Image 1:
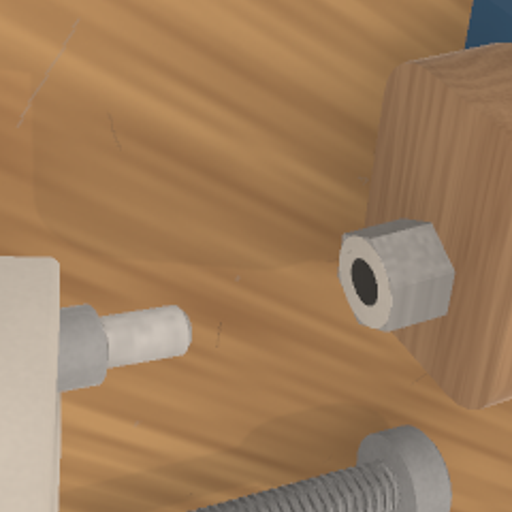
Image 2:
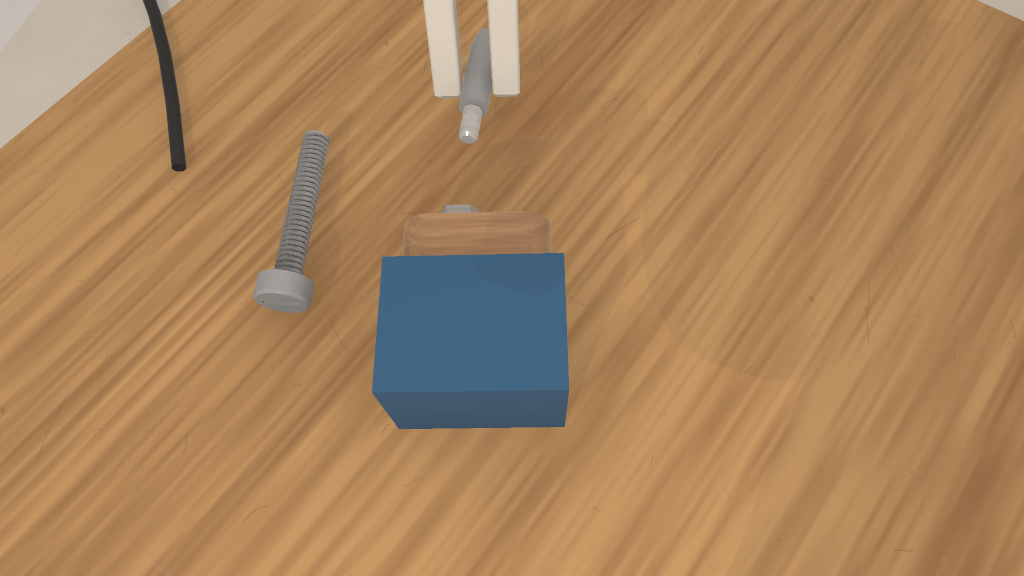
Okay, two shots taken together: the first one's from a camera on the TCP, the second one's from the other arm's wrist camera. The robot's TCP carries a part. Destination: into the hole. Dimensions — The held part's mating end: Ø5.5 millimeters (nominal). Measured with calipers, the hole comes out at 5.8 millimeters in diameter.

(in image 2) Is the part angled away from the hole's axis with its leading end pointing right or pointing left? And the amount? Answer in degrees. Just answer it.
Left, 7°

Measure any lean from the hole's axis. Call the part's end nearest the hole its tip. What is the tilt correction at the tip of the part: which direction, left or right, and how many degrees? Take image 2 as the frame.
Right, 7°

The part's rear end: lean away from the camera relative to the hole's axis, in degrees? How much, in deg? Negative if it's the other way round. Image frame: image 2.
-1

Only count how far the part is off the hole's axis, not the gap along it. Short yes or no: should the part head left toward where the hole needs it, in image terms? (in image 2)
Yes

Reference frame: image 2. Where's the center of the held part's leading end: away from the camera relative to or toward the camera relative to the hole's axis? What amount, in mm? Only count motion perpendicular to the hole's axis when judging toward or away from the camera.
Toward, 1.3 mm

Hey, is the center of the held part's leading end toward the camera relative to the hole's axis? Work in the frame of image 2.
Yes

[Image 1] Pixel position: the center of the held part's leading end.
(184, 328)

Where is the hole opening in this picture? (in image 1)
(364, 282)

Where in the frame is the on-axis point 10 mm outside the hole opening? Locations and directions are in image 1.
(289, 302)

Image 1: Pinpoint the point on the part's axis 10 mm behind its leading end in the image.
(100, 343)

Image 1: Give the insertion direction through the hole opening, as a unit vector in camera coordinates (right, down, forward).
[0.92, -0.19, 0.34]

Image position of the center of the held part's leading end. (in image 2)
(467, 139)

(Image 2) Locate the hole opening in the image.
(460, 215)

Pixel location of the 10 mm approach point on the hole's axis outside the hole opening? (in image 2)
(461, 183)

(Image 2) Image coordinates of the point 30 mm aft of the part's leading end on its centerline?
(482, 57)

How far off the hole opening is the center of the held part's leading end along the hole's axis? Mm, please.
23.9 mm

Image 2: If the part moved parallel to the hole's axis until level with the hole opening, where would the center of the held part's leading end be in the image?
(466, 212)

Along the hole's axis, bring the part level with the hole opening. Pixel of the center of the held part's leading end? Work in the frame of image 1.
(371, 277)
